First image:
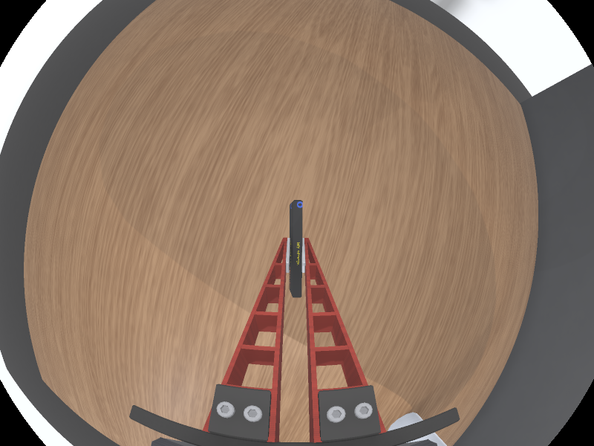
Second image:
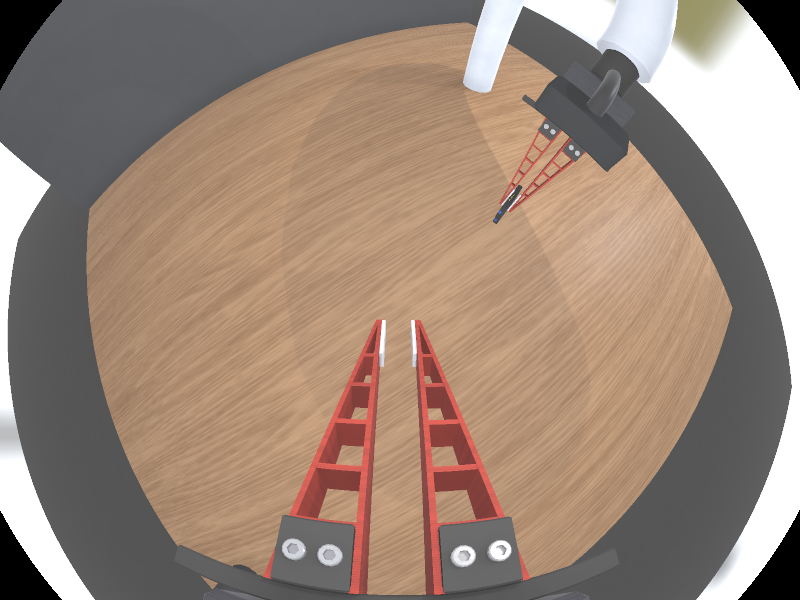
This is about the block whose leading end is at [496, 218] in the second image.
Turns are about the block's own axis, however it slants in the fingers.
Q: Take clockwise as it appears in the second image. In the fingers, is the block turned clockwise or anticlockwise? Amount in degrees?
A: 8.3 deg anticlockwise
